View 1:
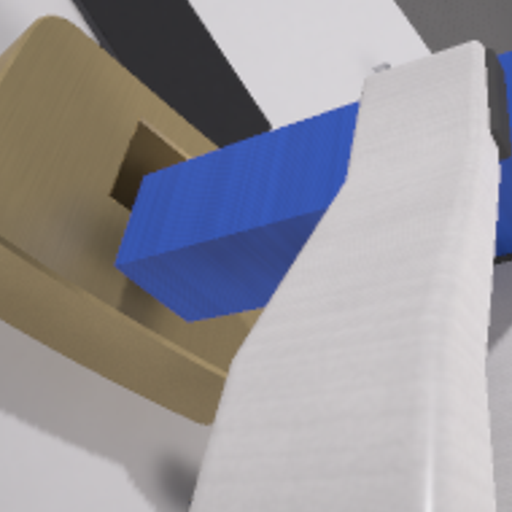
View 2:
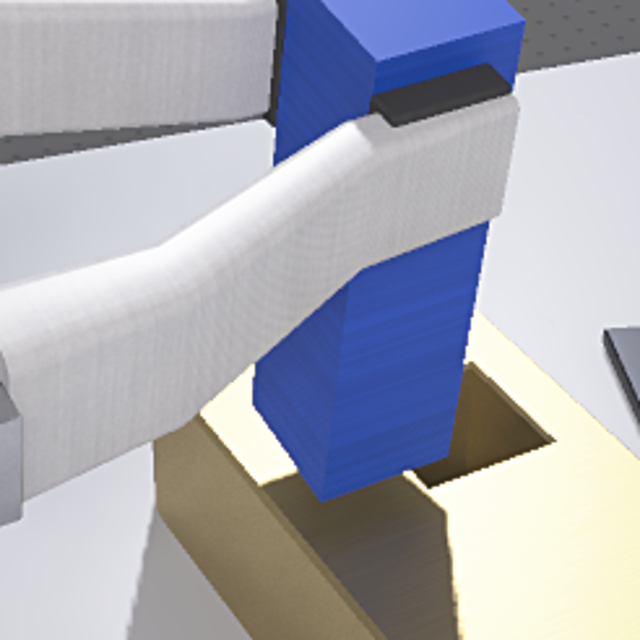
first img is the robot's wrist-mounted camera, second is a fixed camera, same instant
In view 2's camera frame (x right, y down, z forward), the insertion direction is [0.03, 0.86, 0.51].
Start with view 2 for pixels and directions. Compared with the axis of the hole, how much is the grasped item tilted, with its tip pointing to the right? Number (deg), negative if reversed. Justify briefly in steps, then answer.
Tip at (348, 429)
50 mm back along its center line: (376, 216)
If it were straight, that would be at (352, 190)
The difference has a component of 26.0 px to the right
At about 6.16 px/mm, that's 26.0 / 6.16 = 4.2 mm
Its back end leans asin(4.2 / 50) = 5° that way, so its tip points to the left
Answer: -5
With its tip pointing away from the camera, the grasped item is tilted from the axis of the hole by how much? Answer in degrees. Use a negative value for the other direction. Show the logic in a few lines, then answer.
If it were straight, the grasped item would be seen about 51° from end-on
It's seen about 44° from end-on
Its back end leans 51 - 44 = 7° nearer to the camera, so its tip points further from the camera
Answer: 7
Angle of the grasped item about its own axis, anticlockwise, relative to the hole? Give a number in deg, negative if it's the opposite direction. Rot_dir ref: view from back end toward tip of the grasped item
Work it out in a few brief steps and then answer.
Across its tip, its midline runs from (285, 451) to (409, 408)
Matched to the hole, that would run from (285, 451) to (409, 408)
So it's rolled about 0°
Answer: 0
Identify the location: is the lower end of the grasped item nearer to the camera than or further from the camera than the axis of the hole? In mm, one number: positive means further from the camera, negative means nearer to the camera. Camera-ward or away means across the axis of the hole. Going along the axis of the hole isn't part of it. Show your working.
View 2: tip at (348, 429), hole at (451, 422)
View 1: tip at (165, 249), hole at (163, 183)
Let g be the gap along the axis, d the offset away from view 2's camera, and s the offset to the right in view 2
s ≈ -18.4 mm
In view 2 it looks -2.4 mm out along the axis: 0.78 g + 0.62 d + 0.02 s = -2.4
In view 1 it looks 13.6 mm across the axis (down is positive): -1.0 d - 0.01 s = 13.6
Solving: g = 8.1 mm, d = -13.4 mm
Answer: -13.4
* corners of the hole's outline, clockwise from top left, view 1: (141, 119), (209, 174), (188, 249), (112, 195)
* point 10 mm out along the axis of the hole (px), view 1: (188, 170)
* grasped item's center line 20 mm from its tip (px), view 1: (230, 231)
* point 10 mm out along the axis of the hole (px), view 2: (453, 379)
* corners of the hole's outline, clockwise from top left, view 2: (354, 405), (471, 364), (551, 440), (429, 485)
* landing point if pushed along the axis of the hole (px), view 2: (347, 465)
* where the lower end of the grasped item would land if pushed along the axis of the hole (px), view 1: (145, 258)
